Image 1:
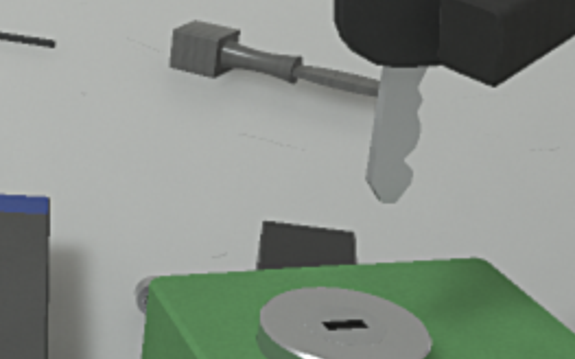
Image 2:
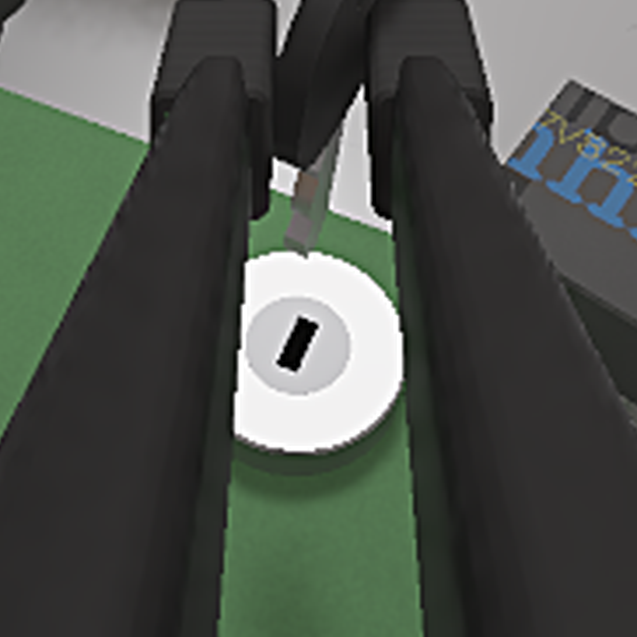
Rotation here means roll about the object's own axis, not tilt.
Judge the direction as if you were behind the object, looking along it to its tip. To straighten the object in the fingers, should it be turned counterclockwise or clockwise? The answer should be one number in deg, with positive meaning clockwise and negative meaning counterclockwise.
-26

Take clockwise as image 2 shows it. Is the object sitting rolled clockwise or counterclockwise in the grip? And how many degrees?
26° clockwise

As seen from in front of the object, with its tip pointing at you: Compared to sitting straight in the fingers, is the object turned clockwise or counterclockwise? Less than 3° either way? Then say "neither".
counterclockwise

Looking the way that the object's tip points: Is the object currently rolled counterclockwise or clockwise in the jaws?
clockwise
